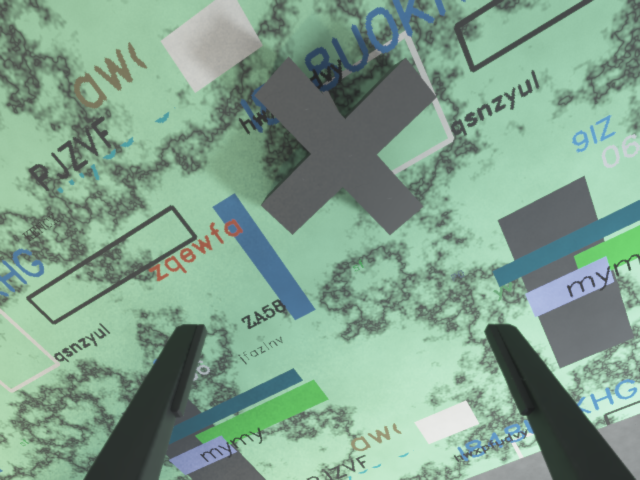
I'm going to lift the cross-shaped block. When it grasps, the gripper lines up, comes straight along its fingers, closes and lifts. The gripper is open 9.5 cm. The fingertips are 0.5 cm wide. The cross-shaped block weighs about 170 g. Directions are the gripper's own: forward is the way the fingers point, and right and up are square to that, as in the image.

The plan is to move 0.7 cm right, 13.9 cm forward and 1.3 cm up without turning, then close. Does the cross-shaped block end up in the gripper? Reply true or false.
true
